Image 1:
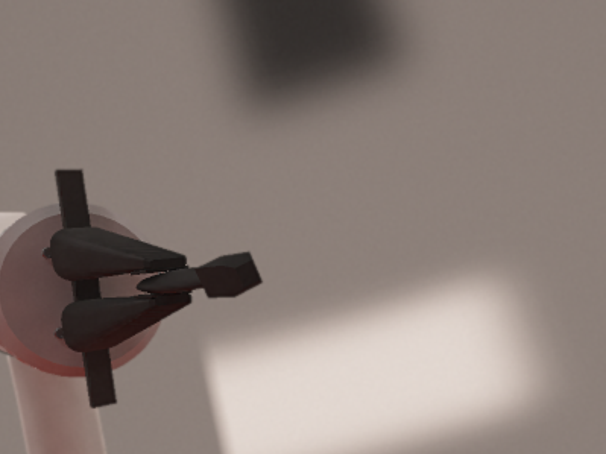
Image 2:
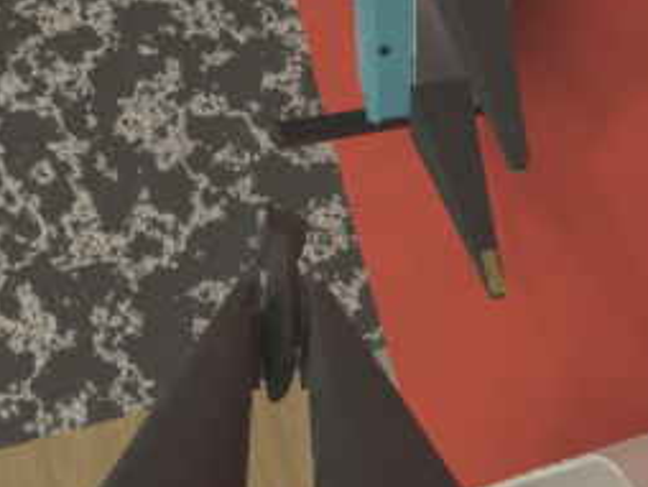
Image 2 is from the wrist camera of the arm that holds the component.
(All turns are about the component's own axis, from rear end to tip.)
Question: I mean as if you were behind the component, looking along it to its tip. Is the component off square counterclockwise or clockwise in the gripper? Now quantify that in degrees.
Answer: clockwise, 18°

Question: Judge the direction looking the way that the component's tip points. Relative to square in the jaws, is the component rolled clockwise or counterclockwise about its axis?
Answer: clockwise

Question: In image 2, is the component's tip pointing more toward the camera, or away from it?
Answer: away
